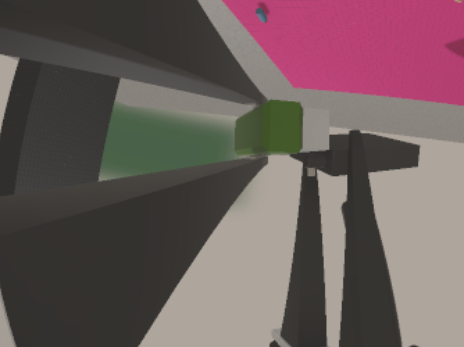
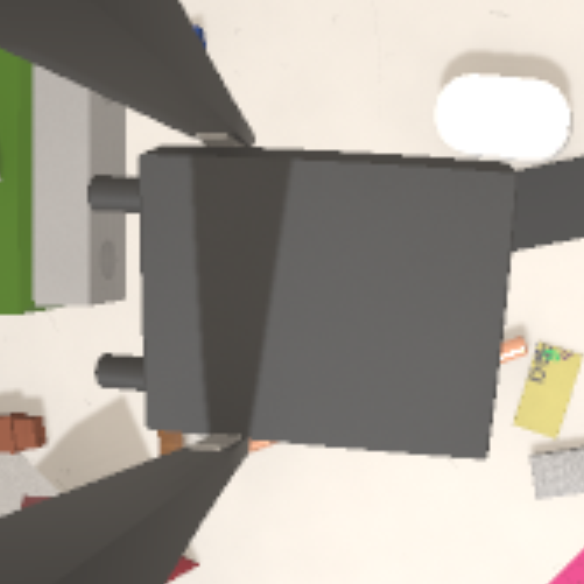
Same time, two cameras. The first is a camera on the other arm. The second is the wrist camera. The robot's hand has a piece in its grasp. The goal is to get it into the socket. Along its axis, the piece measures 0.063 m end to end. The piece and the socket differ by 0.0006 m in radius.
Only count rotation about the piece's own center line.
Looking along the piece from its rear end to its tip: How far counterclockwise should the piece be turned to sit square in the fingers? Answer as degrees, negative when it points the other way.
-17

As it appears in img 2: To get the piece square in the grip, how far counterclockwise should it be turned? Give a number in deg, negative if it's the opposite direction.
-17

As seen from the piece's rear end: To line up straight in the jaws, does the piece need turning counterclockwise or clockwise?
Clockwise

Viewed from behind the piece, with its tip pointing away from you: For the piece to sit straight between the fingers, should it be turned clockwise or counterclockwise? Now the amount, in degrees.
17° clockwise
